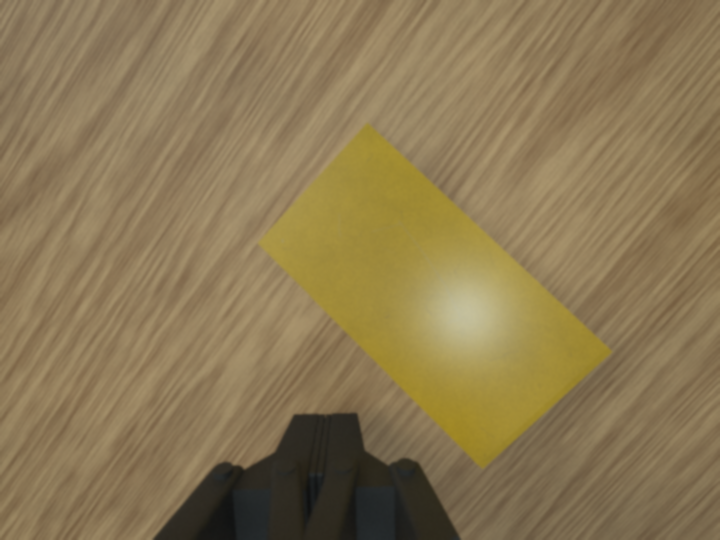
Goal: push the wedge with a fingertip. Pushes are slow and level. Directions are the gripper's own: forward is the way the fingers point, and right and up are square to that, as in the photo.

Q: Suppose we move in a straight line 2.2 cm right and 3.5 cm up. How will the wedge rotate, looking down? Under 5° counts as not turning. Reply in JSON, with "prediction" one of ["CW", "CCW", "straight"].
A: {"prediction": "CW"}

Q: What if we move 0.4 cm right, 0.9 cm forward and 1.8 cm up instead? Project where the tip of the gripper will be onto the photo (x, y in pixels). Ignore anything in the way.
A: [337, 375]

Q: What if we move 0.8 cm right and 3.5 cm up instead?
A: [348, 337]

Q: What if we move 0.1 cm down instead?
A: [326, 443]
